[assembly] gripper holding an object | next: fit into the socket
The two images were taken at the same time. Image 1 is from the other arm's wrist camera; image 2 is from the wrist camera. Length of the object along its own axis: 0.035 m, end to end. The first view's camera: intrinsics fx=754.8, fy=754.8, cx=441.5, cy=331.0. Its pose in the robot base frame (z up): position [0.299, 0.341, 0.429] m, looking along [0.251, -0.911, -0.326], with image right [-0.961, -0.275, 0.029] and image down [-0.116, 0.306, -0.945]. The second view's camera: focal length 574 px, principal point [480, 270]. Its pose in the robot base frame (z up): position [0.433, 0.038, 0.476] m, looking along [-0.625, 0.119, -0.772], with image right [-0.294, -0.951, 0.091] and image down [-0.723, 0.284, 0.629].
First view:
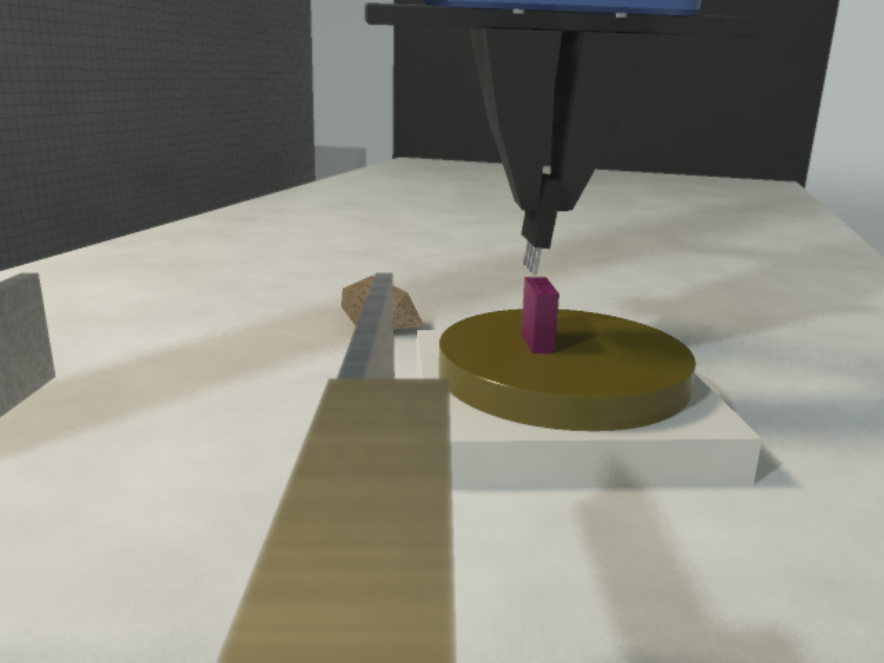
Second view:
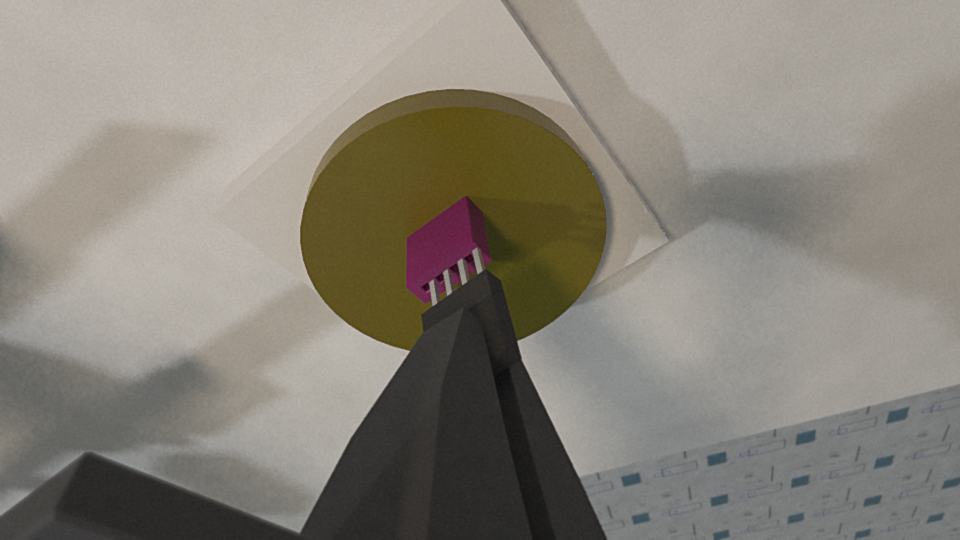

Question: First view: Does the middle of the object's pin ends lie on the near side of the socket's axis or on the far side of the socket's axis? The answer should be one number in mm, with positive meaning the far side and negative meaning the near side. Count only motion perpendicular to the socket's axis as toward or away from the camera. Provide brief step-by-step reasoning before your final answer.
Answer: The first view: leading end at [529, 269], socket at [541, 285]
The second view: leading end at [454, 266], socket at [448, 273]
Let g be the gap along the axis, d the offset away from the first view's camera, and s the offset to the right in the first view
s ≈ -4.9 mm
In the first view it looks 5.6 mm out along the axis: 0.97 g + 0.26 d = 5.6
In the second view it looks 1.8 mm across the axis (right is positive): 0.91 d + 0.41 s = 1.8
Solving: g = 4.7 mm, d = 4.2 mm
Answer: 4.2

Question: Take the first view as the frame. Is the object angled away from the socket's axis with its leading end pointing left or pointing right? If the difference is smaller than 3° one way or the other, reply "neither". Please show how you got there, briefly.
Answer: Leading end at [529, 269]
30 mm back along its center line: [544, 191]
If it were straight, that would be at [534, 190]
The difference has a component of 9.8 px right
At about 2.73 px/mm, that's 9.8 / 2.73 = 3.6 mm
Its back end leans asin(3.6 / 30) = 7° that way, so its leading end points left
Answer: left

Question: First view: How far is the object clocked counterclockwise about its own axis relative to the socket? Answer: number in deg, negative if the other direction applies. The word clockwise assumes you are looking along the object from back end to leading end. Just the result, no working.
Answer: 3

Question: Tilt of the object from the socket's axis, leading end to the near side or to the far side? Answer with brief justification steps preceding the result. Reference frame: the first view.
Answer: If it were straight, the object would be seen about 76° from end-on
It's seen about 78° from end-on
Its back end leans 78 - 76 = 2° to the far side, so its leading end points to the near side
Answer: near side

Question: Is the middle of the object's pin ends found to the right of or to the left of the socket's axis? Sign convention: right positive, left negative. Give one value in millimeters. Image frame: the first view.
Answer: -4.9

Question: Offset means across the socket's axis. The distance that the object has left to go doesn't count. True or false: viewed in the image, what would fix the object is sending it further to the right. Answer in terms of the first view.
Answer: True
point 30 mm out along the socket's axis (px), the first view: [547, 205]
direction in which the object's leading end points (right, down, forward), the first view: [-0.15, 0.94, 0.31]
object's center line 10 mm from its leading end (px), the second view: [459, 294]
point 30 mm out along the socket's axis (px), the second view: [454, 354]
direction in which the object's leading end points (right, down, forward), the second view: [-0.17, -0.70, 0.70]
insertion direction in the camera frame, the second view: [-0.09, -0.63, 0.77]
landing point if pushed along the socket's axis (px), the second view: [453, 255]
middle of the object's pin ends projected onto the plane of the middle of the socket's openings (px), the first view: [528, 281]
